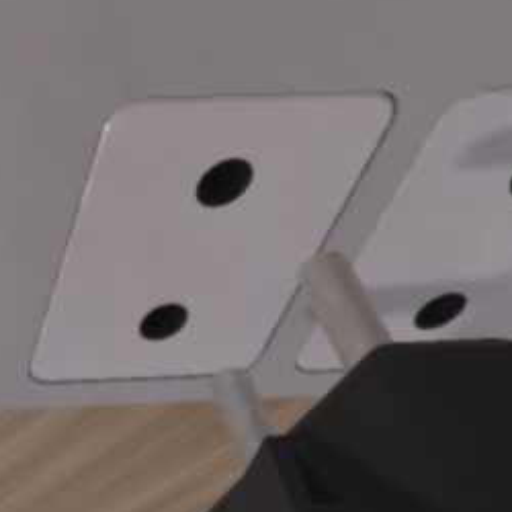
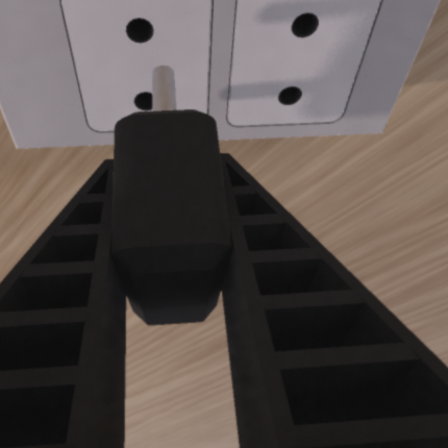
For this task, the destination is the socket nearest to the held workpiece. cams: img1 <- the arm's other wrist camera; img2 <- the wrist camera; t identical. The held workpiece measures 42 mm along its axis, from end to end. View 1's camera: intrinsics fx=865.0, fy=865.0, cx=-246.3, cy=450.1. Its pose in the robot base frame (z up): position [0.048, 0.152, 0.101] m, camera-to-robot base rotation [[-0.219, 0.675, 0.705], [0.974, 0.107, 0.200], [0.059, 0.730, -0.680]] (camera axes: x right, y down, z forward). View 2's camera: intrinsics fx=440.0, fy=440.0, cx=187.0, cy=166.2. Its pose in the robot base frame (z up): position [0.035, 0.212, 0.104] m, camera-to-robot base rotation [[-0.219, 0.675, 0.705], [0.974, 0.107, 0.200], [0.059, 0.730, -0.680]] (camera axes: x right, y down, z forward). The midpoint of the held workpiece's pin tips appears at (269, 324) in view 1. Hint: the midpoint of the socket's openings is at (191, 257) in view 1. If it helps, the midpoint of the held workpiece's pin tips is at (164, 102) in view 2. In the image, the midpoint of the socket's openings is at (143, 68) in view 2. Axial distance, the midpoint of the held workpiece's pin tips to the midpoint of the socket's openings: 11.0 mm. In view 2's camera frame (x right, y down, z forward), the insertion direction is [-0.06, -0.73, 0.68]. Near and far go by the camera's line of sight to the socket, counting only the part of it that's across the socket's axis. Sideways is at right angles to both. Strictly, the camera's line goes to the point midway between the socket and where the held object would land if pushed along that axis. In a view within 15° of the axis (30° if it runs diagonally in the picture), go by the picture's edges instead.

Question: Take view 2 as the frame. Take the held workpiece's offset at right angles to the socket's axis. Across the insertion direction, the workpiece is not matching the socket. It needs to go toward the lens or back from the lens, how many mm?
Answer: Toward the lens, 1.0 mm.
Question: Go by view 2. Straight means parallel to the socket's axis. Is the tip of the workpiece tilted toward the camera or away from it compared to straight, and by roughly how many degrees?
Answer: Toward the camera, 12.1°
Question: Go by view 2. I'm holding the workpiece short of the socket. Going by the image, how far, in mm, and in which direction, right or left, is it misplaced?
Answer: 4.6 mm, right
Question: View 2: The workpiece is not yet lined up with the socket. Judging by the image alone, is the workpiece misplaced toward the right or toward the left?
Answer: Toward the right
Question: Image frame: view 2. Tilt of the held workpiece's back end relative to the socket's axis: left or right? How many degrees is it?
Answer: Right, 1.1 degrees
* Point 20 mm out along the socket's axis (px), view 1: (272, 373)
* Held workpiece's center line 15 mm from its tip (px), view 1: (324, 442)
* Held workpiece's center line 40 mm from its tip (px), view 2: (174, 289)
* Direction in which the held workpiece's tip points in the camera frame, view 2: [-0.07, -0.86, 0.51]
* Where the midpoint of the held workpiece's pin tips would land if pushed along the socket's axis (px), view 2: (163, 72)
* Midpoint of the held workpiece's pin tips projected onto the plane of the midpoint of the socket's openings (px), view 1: (225, 265)
